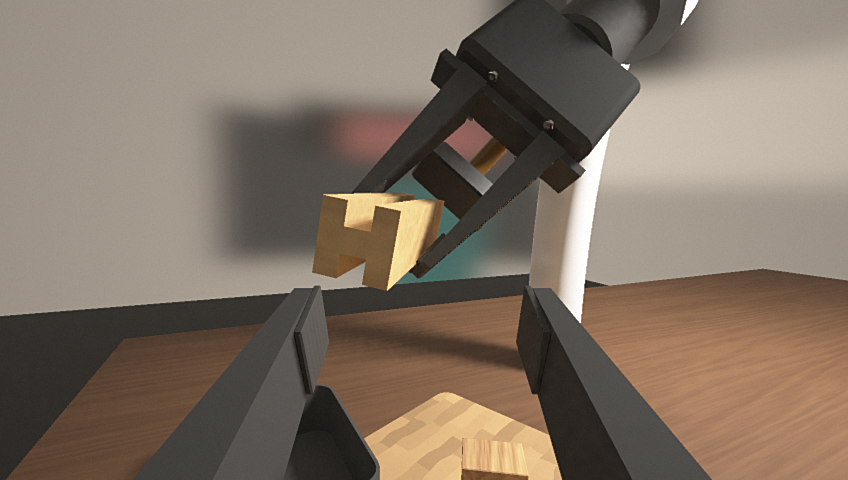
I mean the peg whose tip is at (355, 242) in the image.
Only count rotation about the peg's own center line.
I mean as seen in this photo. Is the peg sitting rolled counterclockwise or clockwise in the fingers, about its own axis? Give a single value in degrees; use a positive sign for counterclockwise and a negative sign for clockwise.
30.6
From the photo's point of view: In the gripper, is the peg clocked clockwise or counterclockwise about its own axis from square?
counterclockwise
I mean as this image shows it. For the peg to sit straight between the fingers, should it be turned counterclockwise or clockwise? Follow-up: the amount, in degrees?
clockwise, 30.6°
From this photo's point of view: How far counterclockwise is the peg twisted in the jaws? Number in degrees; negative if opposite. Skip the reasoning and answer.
30.6
